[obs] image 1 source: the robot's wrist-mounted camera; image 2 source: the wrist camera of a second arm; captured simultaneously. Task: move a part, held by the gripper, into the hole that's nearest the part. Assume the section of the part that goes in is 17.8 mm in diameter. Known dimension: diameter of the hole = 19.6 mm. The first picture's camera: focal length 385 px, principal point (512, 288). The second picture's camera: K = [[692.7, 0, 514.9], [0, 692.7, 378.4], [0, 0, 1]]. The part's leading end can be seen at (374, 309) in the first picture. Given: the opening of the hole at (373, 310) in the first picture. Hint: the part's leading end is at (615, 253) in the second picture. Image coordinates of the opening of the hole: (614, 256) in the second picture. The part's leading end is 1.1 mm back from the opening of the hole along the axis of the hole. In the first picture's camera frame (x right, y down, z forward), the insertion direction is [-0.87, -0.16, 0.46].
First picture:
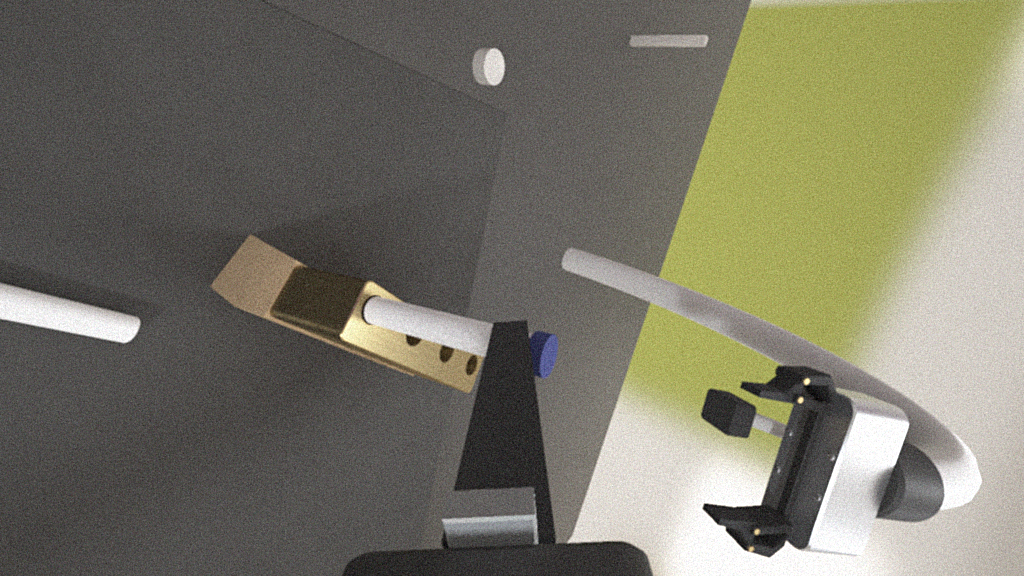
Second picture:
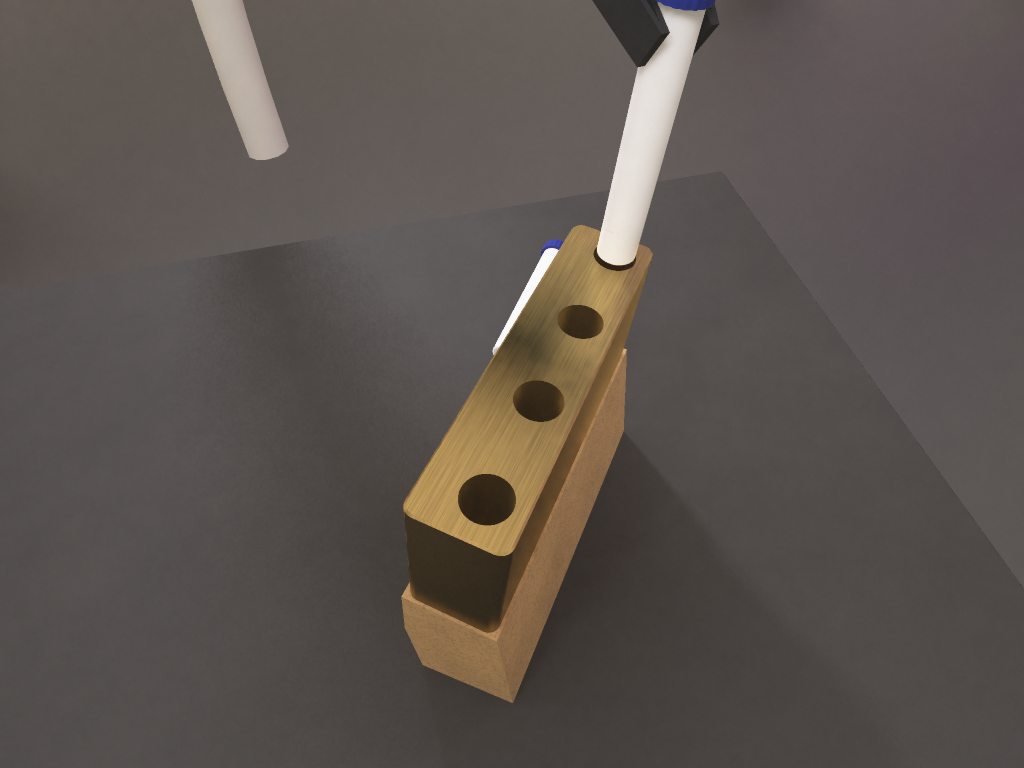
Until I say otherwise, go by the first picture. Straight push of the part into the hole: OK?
Yes. It's lined up and straight, so push it straight in.

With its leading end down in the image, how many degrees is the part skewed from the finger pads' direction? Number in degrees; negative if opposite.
-0.2
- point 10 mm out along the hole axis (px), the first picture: (385, 313)
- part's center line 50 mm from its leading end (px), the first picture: (436, 326)
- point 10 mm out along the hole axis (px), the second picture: (619, 239)
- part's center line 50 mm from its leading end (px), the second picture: (640, 158)
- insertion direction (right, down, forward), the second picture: [-0.09, 0.63, 0.77]
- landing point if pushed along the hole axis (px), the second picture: (615, 255)
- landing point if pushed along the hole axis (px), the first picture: (373, 309)

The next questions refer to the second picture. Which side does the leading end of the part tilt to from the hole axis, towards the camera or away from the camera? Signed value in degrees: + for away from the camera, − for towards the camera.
+0.2
